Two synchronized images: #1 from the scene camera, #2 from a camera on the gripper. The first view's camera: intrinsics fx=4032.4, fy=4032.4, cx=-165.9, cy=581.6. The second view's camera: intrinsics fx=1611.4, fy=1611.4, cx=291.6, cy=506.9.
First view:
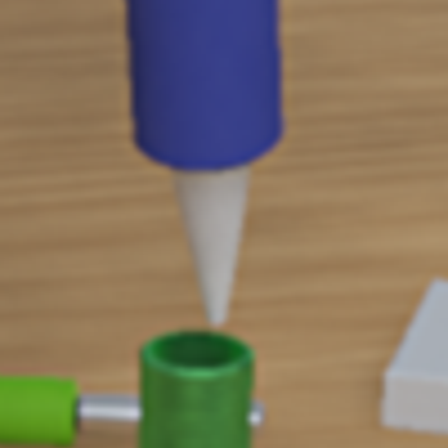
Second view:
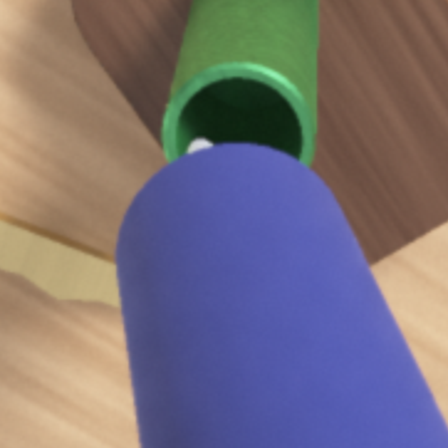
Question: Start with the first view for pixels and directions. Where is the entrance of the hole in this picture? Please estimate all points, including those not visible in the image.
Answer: [197, 350]
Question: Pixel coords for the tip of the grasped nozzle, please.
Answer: [216, 319]
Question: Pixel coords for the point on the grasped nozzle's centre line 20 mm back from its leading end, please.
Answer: [209, 179]
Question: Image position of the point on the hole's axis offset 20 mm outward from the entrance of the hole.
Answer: [201, 199]
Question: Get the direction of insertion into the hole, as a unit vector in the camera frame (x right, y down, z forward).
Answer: [0.01, 0.89, 0.45]
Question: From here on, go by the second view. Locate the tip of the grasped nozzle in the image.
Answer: [200, 151]
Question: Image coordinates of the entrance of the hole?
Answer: [239, 139]
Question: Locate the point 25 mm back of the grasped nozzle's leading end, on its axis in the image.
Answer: [231, 251]
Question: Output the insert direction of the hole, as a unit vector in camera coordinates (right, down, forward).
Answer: [0.02, -0.55, 0.84]
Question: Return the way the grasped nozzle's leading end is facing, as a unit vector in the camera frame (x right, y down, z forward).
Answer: [-0.14, -0.50, 0.85]
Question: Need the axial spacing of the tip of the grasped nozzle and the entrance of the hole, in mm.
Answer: 3.2
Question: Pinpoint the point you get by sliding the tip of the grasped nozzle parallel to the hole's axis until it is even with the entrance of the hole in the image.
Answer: [202, 139]
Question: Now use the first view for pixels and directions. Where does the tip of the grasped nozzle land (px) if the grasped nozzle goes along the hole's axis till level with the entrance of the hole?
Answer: [215, 342]
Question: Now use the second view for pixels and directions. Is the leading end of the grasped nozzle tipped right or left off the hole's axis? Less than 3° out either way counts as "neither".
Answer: Left
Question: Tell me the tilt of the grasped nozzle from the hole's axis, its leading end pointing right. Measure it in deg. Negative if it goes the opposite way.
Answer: -9
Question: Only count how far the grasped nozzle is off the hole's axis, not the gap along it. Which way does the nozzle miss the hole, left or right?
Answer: left
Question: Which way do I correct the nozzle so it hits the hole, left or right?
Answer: right
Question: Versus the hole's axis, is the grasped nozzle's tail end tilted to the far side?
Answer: No
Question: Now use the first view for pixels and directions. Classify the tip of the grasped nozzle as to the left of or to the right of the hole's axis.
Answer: Right
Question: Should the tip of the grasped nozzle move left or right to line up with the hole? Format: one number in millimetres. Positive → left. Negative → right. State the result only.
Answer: 2.2
